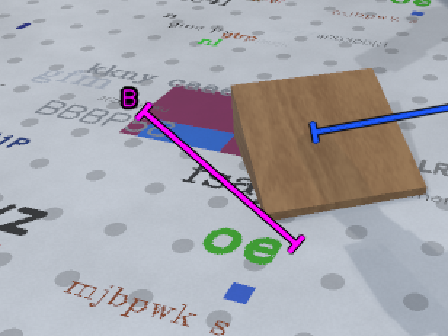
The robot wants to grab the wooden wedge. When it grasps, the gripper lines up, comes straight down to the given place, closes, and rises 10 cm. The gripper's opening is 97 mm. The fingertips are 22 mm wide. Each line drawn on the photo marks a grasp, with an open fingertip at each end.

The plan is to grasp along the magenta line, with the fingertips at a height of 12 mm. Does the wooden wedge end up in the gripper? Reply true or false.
false
